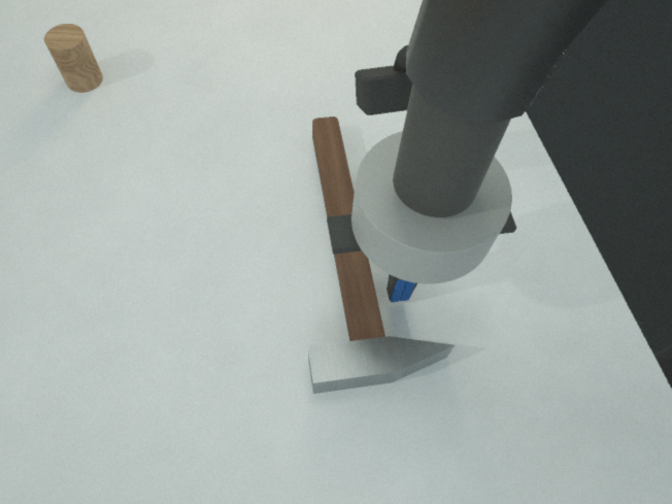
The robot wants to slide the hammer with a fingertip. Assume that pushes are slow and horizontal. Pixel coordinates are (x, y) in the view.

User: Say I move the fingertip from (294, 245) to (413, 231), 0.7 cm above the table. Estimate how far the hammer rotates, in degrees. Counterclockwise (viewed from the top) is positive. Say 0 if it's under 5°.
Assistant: -37
